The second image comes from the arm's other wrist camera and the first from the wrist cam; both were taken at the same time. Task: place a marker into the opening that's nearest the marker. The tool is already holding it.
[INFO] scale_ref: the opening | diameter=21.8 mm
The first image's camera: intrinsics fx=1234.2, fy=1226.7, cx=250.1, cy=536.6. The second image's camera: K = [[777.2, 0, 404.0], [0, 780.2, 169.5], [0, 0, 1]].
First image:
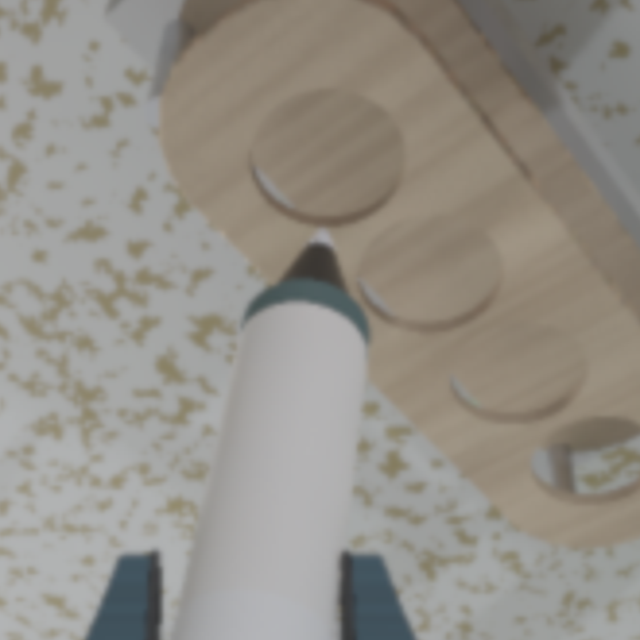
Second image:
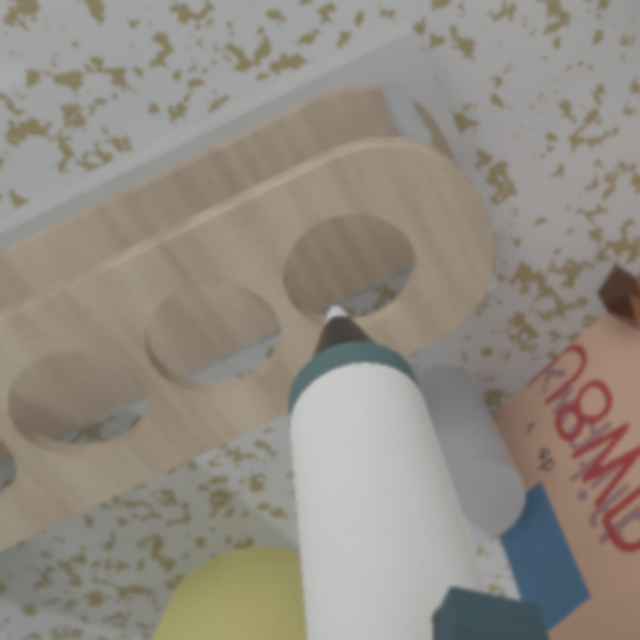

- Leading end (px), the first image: [322, 233]
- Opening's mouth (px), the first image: [327, 161]
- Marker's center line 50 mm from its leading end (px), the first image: [276, 501]
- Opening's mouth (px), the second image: [351, 273]
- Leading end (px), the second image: [335, 311]
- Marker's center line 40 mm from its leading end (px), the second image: [378, 516]
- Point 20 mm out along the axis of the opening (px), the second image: [367, 350]
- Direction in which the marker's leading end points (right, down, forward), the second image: [-0.19, -0.35, 0.92]
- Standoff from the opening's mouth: 0.012 m
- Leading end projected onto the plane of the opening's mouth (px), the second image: [328, 269]
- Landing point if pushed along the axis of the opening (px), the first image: [325, 185]
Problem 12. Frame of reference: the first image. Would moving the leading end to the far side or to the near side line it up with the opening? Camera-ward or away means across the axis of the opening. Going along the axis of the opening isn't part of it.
Near side
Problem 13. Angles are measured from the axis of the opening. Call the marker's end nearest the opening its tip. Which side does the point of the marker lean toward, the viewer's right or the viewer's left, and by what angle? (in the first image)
The viewer's right, 4°
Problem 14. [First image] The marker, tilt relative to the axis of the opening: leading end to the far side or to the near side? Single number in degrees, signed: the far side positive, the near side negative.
0
